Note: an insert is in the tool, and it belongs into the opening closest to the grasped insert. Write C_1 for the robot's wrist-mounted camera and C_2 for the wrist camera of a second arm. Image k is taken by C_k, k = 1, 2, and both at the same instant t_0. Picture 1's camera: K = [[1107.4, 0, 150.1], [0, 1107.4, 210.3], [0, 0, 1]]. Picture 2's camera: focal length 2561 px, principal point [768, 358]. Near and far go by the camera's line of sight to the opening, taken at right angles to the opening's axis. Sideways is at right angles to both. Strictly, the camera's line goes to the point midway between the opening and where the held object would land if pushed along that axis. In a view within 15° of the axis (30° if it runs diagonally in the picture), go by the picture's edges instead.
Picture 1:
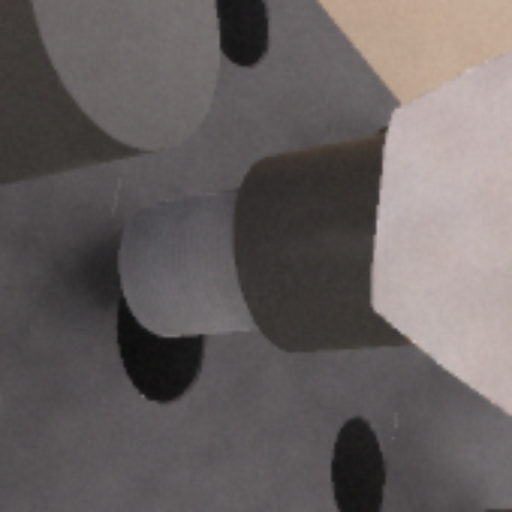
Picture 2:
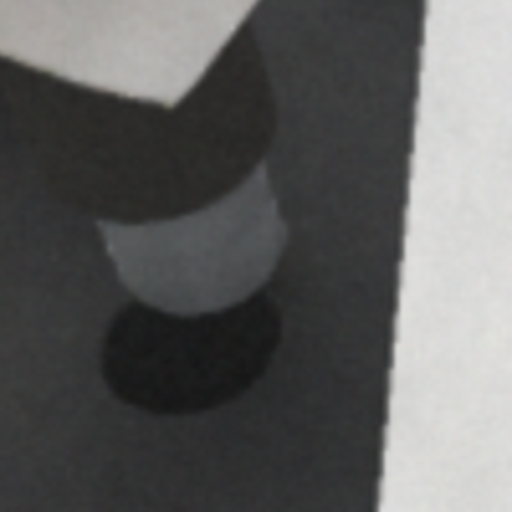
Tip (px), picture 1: [159, 270]
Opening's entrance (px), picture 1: [163, 332]
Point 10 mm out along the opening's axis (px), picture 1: [249, 324]
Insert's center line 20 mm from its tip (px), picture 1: [351, 244]
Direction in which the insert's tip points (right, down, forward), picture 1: [-0.79, 0.14, 0.59]
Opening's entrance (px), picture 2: [190, 339]
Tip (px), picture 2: [202, 250]
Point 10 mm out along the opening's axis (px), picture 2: [154, 256]
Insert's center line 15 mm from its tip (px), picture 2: [152, 119]
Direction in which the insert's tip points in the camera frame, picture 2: [0.06, 0.58, 0.81]
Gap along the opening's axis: 2.5 mm
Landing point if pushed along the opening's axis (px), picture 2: [211, 270]
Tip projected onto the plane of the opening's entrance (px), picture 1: [138, 273]
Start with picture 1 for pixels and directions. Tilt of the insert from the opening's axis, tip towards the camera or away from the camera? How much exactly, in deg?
Towards, 2°
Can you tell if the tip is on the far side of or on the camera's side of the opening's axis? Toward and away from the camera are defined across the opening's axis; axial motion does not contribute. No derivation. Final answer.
Camera's side
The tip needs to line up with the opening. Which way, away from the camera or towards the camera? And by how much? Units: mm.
Away, 2.8 mm
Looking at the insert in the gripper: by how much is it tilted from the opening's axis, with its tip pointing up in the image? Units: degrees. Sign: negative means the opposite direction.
0
